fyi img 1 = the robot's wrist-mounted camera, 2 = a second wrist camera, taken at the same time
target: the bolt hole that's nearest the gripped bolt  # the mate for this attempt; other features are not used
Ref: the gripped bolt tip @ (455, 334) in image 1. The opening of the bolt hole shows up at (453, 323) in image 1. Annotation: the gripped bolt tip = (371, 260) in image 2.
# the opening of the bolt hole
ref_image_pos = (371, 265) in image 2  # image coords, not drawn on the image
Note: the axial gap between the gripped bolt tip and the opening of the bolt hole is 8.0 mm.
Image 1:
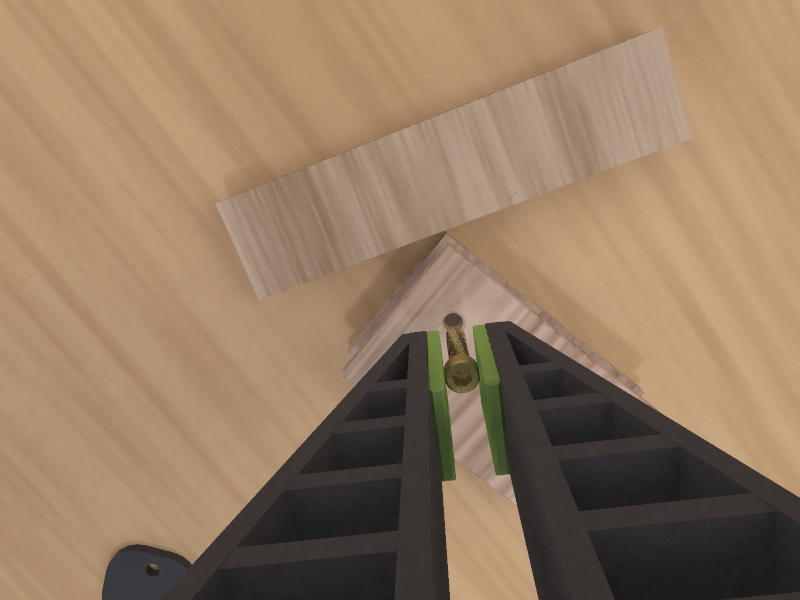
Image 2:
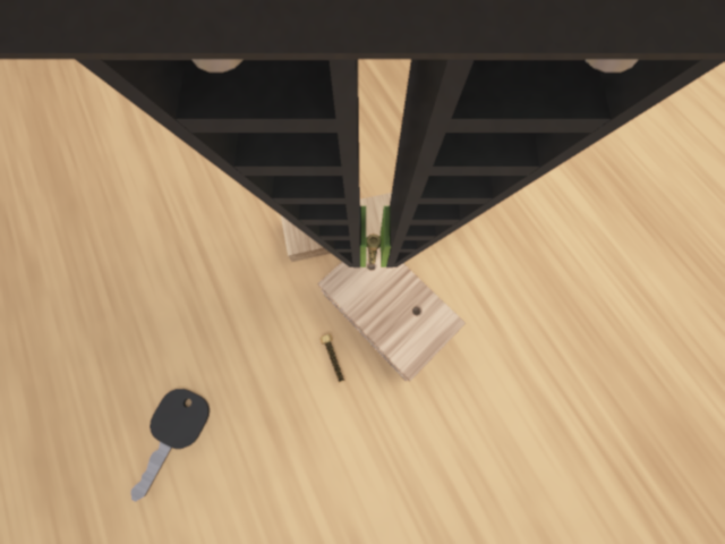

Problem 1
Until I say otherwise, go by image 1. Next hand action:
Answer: It's lined up and straight, so guide it straight in.

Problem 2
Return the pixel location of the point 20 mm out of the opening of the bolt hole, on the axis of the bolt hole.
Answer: (458, 354)

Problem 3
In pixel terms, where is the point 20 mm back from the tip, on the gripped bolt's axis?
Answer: (460, 369)

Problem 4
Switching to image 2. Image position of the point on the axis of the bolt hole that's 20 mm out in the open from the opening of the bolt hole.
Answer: (372, 251)

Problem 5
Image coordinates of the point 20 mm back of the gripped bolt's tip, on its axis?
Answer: (373, 244)

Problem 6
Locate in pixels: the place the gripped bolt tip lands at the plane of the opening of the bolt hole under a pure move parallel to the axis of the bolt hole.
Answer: (371, 265)

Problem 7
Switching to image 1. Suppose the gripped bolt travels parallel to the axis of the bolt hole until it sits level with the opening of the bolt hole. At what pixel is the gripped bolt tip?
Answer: (453, 323)
